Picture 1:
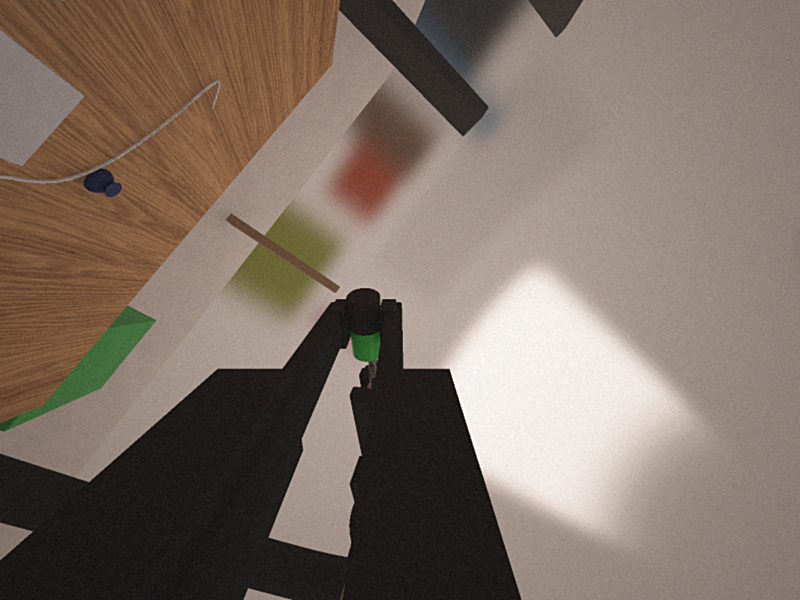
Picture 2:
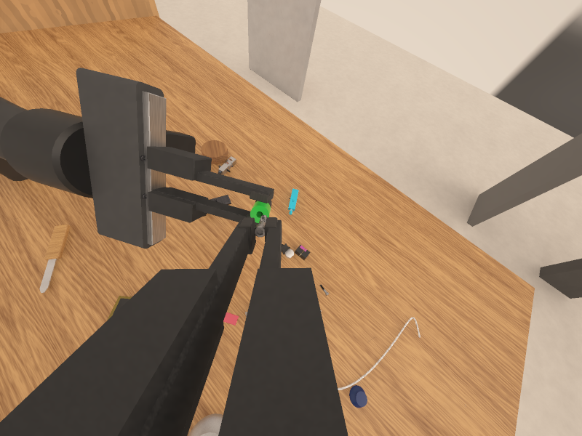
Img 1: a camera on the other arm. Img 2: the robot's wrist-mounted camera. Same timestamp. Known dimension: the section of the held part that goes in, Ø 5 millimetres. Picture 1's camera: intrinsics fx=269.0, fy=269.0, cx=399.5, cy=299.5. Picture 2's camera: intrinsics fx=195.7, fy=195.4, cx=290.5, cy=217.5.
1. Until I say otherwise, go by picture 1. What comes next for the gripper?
Shift the held part 2.2 mm left and 3.8 mm towards the camera. Then guide it straight in.
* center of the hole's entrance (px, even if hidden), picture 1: (367, 351)
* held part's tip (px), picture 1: (372, 358)
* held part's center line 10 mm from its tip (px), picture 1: (373, 372)
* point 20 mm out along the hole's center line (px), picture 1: (370, 379)
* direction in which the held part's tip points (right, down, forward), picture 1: [0.00, -0.86, -0.51]
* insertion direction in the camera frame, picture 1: [0.00, -0.86, -0.51]
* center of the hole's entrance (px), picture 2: (259, 214)
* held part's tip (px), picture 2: (264, 217)
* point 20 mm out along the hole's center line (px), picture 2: (256, 224)
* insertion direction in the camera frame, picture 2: [-0.03, -0.37, 0.93]
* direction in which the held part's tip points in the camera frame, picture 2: [-0.03, -0.37, 0.93]
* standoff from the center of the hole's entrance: 8.6 mm
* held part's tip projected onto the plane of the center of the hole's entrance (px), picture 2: (265, 213)
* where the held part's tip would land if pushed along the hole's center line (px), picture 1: (371, 345)

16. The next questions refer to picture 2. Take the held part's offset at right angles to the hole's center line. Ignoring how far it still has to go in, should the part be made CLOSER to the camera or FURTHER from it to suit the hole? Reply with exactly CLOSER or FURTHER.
FURTHER

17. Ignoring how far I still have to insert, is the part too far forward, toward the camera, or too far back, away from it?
It's too far forward.
